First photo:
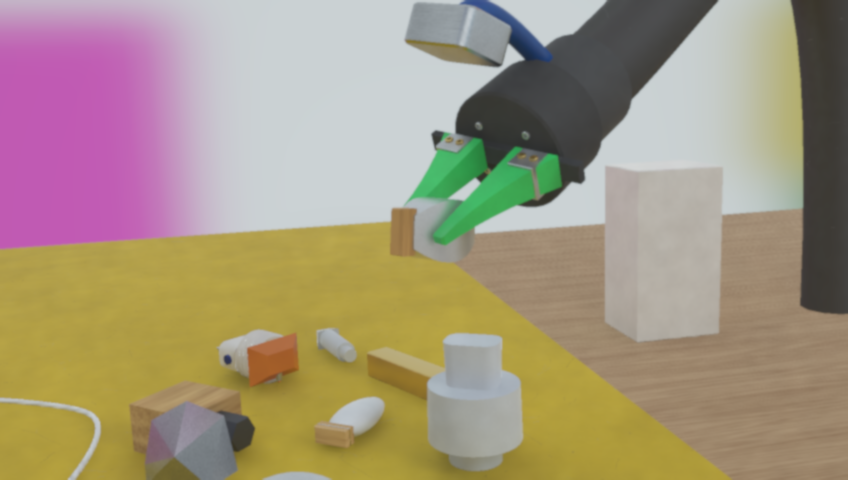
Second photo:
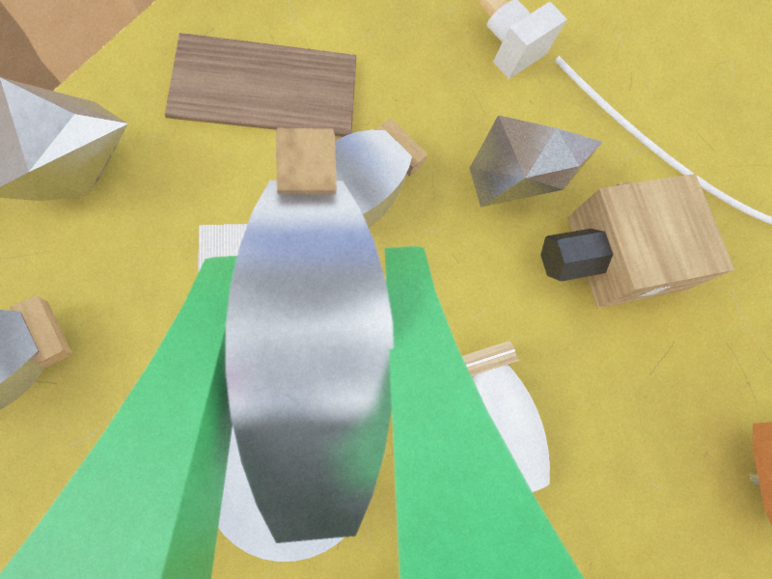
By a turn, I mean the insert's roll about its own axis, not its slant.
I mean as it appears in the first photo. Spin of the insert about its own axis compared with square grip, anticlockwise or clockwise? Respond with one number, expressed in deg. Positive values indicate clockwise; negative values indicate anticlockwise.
-9
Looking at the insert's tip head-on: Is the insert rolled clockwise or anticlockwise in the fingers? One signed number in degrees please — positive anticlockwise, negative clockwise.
9
